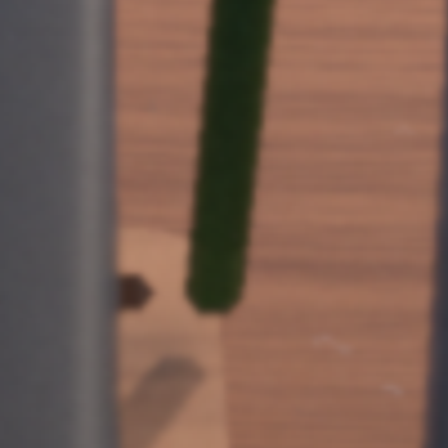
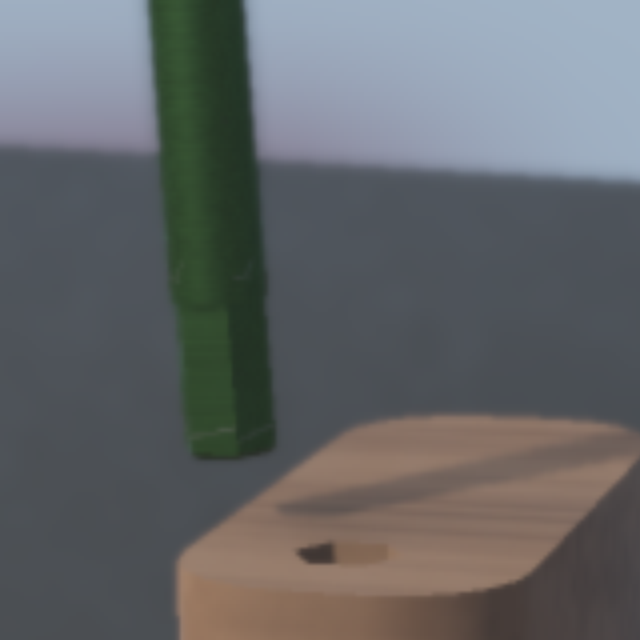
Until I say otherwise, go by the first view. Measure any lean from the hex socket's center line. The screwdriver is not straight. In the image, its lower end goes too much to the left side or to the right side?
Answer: left
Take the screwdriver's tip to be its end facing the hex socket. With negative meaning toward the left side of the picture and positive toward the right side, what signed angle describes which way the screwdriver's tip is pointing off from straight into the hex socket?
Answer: -3°
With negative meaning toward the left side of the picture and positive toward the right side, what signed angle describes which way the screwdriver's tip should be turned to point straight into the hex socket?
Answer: +3°
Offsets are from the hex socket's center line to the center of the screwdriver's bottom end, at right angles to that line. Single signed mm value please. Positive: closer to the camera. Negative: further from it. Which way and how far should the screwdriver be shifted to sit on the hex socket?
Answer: -5.9
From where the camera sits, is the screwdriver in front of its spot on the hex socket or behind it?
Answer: in front
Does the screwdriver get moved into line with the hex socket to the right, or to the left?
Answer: left
